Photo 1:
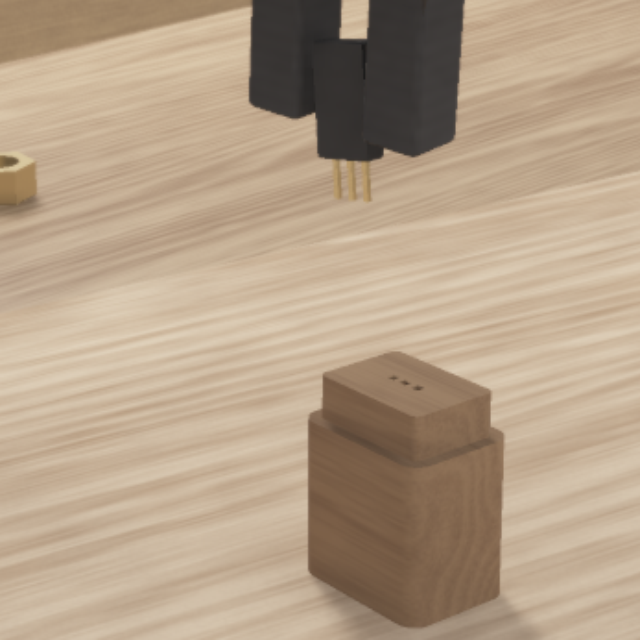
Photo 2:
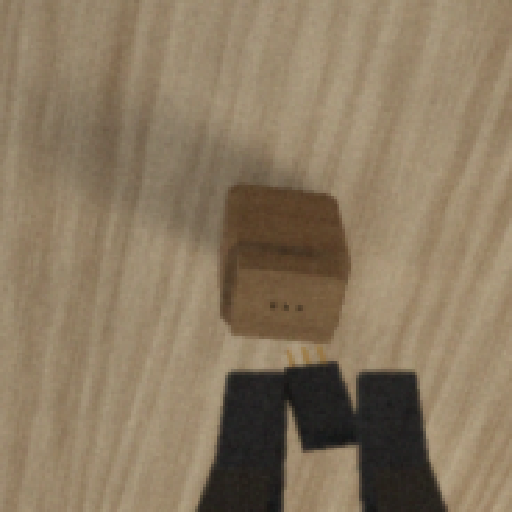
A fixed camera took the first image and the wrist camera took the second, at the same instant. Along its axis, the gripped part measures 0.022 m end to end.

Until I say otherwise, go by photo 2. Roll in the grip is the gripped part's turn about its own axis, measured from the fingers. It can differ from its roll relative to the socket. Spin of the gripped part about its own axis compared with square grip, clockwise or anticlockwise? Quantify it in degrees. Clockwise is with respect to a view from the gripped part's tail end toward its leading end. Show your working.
Across its leading end, its midline runs from (285, 350) to (321, 346)
Square in the fingers, that would run from (285, 351) to (321, 346)
So it's rolled about 1° clockwise
So: 1° clockwise

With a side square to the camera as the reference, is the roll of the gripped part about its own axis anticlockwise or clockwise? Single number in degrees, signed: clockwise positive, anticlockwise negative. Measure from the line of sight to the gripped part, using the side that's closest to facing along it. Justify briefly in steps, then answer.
Across its leading end, its midline runs from (285, 350) to (321, 346)
Square to the camera, that would run from (286, 354) to (320, 343)
So it's rolled about 14° clockwise
So: 14

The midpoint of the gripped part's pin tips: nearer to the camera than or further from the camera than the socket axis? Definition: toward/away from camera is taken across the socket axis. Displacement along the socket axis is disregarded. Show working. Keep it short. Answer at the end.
Photo 2: leading end at (303, 348), socket at (286, 307)
Photo 1: leading end at (352, 200), socket at (405, 382)
Let g be the gap along the axis, d the offset away from photo 2's camera, and s the offset to the right in photo 2
s ≈ 2.1 mm
In photo 2 it looks 7.0 mm out along the axis: 0.54 g + 0.84 d - 0.01 s = 7.0
In photo 1 it looks 24.8 mm out along the axis: 0.92 g + 0.33 d + 0.2 s = 24.8
Solving: g = 30.5 mm, d = -11.3 mm
So: nearer

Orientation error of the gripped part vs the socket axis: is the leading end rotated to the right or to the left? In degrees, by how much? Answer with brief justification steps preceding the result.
Leading end at (303, 348)
20 mm back along its center line: (328, 431)
If it were straight, that would be at (312, 426)
The difference has a component of 15.6 px to the right
At about 6.79 px/mm, that's 15.6 / 6.79 = 2.3 mm
Its tail end leans asin(2.3 / 20) = 7° that way, so its leading end points to the left
So: 7° left
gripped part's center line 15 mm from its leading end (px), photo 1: (347, 92)
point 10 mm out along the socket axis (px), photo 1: (406, 318)
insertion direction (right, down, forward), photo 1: [0.05, 0.96, 0.29]
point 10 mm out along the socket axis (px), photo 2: (289, 336)
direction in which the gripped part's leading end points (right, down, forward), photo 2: [-0.20, -0.56, 0.81]
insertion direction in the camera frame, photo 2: [-0.08, -0.51, 0.85]
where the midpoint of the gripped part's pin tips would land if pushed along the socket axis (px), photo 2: (292, 256)
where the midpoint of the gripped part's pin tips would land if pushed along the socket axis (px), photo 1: (351, 402)

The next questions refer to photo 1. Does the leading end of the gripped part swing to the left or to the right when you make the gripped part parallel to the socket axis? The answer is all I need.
left

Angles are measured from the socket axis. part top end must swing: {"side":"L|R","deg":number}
{"side":"R","deg":3}
